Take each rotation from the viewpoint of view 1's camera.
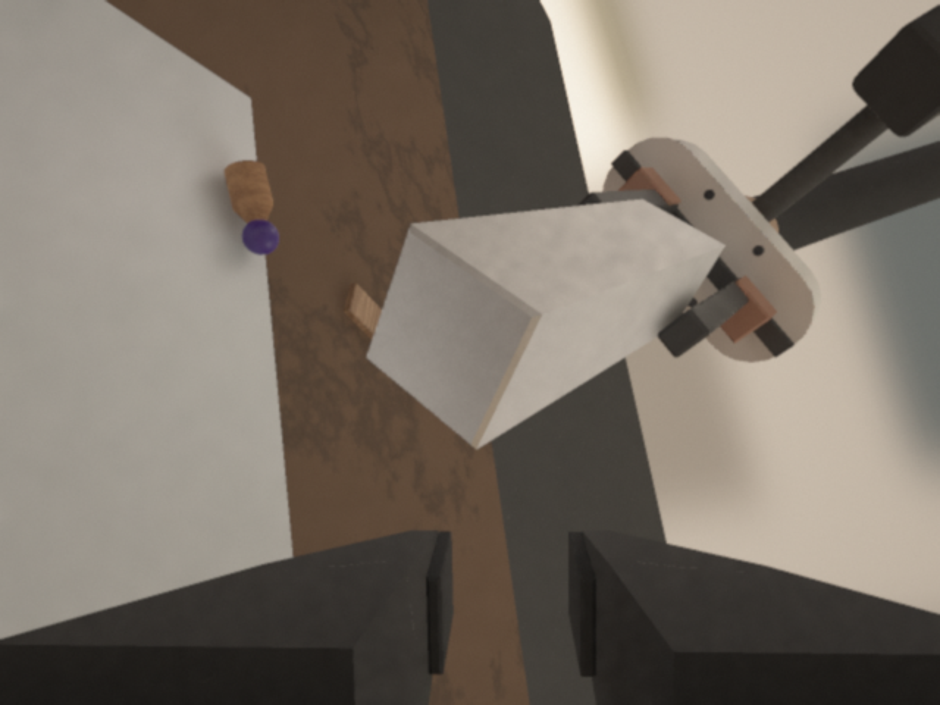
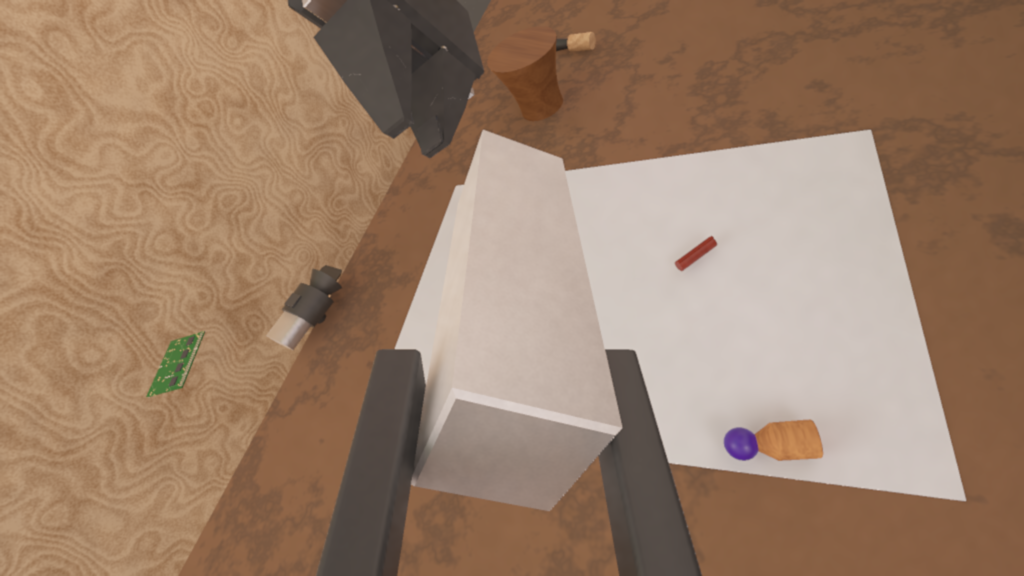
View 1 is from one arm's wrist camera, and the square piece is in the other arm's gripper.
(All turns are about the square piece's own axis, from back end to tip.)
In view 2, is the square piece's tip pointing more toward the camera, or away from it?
Away
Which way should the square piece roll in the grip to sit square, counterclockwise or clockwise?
Clockwise
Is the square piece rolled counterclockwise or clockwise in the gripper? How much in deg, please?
Counterclockwise, 19°
